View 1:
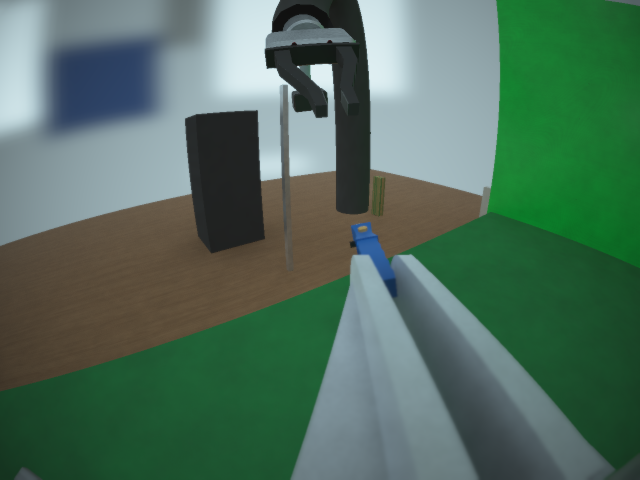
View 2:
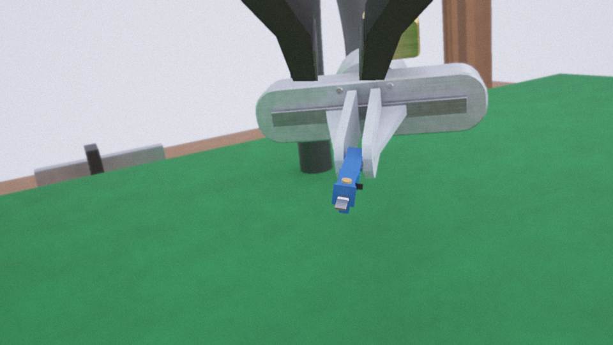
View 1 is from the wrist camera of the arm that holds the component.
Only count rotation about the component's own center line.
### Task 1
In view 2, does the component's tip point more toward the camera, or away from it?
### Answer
toward
